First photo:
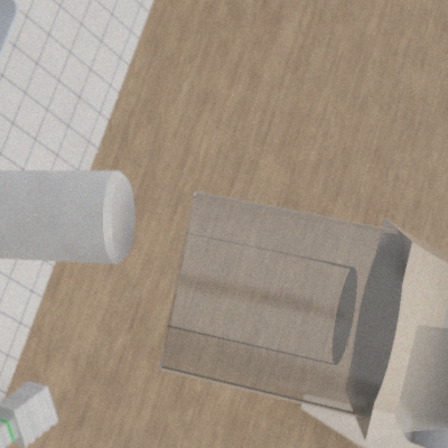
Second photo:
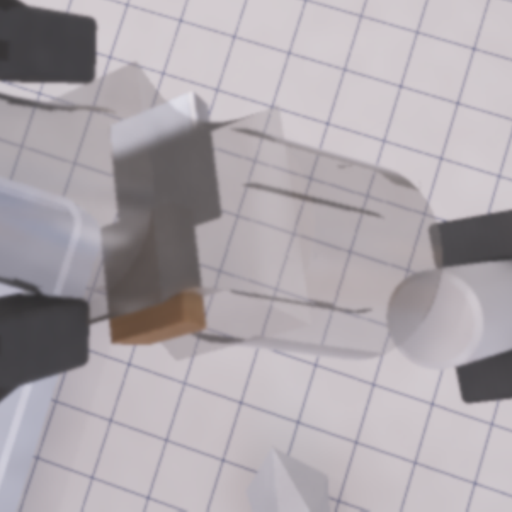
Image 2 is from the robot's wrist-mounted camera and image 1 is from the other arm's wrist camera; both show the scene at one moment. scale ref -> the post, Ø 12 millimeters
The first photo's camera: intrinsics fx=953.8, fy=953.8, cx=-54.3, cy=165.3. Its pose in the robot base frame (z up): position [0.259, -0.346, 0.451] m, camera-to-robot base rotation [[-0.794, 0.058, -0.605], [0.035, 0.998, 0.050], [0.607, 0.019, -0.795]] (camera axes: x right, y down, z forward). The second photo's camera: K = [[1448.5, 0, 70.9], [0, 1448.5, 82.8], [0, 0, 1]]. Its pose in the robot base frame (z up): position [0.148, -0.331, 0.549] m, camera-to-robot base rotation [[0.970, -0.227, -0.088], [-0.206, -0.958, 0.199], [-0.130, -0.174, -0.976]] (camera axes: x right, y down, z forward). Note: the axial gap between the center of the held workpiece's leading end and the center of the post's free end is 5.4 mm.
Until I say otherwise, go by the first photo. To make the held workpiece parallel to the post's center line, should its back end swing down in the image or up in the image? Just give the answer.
Up
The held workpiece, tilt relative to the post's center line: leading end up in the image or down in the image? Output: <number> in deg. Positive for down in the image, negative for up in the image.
-10
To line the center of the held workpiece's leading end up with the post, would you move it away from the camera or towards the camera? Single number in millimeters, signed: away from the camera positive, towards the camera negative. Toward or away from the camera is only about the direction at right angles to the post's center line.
-6
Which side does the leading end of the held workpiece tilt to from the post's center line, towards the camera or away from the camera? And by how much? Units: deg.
13° towards
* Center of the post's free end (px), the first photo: (123, 217)
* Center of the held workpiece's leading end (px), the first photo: (176, 279)
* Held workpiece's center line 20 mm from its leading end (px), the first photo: (338, 314)
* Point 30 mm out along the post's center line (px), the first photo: (381, 224)
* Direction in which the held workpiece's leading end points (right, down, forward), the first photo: [-0.95, -0.19, 0.25]
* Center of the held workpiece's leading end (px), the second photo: (358, 261)
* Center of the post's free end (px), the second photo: (431, 320)
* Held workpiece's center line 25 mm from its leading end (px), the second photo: (223, 233)
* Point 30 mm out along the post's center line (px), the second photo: (337, 340)
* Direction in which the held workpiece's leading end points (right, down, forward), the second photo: [0.72, 0.20, 0.67]
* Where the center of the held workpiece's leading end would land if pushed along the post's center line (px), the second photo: (374, 259)
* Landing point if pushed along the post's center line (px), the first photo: (136, 277)
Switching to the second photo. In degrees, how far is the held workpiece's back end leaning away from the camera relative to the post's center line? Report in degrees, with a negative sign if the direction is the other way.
13
